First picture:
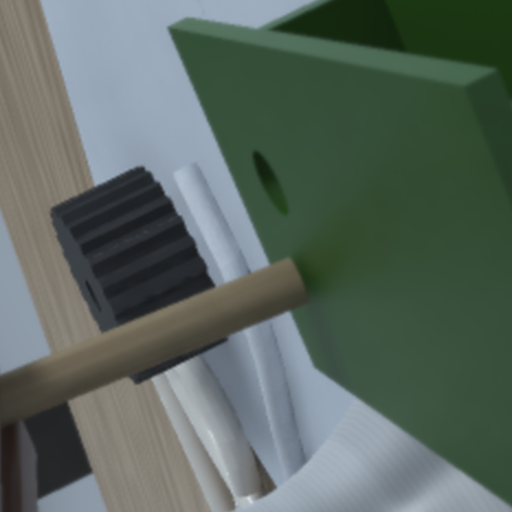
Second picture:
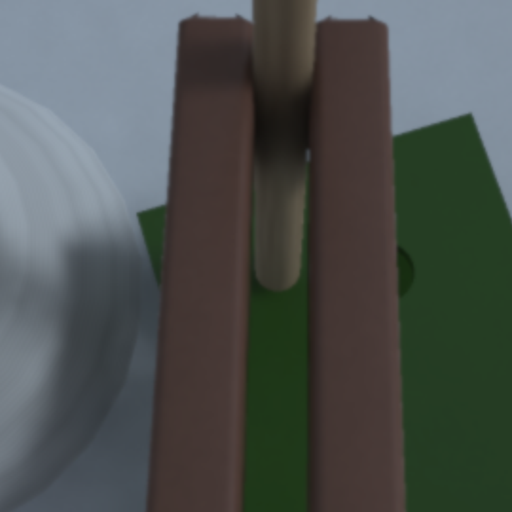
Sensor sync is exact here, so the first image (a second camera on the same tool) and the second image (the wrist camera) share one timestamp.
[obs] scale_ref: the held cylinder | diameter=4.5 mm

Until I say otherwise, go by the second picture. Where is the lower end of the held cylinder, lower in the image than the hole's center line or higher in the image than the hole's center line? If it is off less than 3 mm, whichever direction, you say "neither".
neither
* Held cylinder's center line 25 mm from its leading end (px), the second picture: (280, 169)
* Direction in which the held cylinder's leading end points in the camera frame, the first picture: [0.92, -0.38, -0.05]
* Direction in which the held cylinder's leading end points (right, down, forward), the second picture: [-0.01, 0.41, 0.91]
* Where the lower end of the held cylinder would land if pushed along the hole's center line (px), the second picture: (277, 271)
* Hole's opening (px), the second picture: (383, 271)
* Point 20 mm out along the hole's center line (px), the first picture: (66, 281)
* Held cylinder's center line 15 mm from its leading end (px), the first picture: (145, 342)
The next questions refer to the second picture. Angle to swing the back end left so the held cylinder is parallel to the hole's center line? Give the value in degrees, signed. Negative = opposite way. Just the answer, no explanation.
0
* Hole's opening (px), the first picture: (270, 183)
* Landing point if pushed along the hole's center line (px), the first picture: (302, 278)
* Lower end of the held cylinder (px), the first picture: (298, 280)
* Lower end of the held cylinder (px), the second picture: (277, 270)
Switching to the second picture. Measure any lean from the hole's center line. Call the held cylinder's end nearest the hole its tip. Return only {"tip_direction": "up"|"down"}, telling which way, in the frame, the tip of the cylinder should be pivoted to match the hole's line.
{"tip_direction": "up"}
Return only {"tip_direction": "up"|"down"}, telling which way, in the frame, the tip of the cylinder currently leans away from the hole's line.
{"tip_direction": "down"}
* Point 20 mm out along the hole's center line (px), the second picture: (398, 216)
